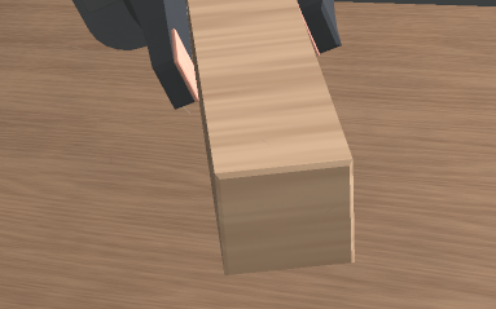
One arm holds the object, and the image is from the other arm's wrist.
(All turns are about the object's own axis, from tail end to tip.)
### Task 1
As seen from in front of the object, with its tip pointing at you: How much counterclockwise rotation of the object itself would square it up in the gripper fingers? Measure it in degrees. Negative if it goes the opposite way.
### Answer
18
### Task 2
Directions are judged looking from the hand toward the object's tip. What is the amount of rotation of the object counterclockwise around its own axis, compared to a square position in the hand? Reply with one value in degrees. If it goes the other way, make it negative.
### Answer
18
